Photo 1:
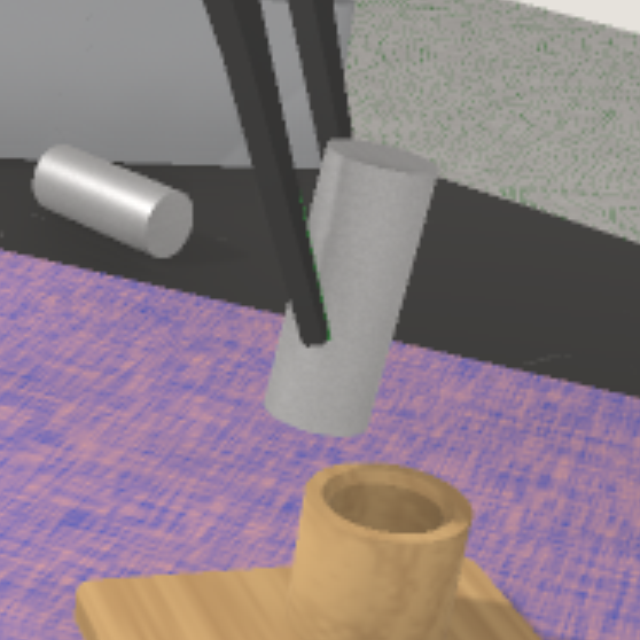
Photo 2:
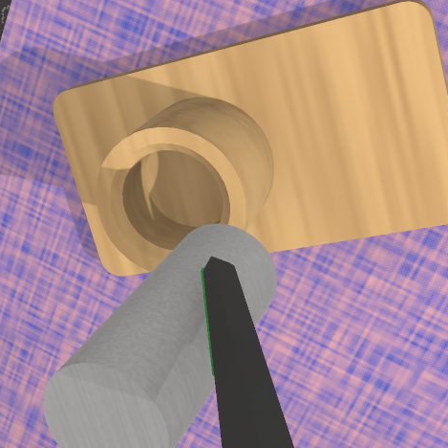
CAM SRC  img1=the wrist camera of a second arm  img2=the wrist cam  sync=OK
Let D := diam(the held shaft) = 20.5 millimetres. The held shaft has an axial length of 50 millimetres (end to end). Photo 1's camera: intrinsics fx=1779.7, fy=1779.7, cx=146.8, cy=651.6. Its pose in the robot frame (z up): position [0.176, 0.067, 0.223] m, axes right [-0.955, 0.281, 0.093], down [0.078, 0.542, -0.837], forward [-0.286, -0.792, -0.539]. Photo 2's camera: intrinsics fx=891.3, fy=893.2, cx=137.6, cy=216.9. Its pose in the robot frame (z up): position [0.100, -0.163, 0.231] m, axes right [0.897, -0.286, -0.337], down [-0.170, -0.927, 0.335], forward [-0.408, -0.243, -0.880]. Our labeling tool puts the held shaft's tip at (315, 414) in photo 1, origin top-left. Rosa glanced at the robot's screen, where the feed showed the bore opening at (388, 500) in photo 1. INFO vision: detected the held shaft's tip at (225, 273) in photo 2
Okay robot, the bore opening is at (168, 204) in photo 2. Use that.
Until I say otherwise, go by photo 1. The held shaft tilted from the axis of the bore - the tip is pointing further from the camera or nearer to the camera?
nearer
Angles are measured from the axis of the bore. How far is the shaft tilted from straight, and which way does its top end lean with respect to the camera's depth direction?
4.9 degrees, top end away from the camera
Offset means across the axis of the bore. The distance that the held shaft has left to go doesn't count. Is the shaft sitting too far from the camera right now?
Yes
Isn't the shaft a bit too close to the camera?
No
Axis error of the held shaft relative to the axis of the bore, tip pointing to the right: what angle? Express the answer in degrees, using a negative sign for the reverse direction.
-5.2
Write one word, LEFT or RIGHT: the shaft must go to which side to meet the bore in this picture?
RIGHT
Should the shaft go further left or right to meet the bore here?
right
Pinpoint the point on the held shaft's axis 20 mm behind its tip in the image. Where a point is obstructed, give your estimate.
(341, 315)
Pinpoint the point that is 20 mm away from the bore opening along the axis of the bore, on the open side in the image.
(406, 405)
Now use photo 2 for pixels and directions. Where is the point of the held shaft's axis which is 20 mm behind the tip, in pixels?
(184, 324)
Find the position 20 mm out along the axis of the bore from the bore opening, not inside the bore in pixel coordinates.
(135, 239)
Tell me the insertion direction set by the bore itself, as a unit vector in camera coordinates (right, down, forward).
[0.34, -0.33, 0.88]
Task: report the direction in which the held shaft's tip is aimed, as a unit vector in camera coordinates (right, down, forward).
[0.43, -0.39, 0.82]
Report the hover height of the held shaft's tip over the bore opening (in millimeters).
13.1 mm
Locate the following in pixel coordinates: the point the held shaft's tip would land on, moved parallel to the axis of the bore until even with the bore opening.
(241, 247)
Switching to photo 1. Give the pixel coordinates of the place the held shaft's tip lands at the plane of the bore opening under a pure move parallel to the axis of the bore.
(306, 475)
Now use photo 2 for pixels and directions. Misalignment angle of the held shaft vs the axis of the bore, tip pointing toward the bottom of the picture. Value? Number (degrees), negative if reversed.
-4.1
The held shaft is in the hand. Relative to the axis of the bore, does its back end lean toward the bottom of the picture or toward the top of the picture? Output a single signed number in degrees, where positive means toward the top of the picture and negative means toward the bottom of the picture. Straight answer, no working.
-4.1
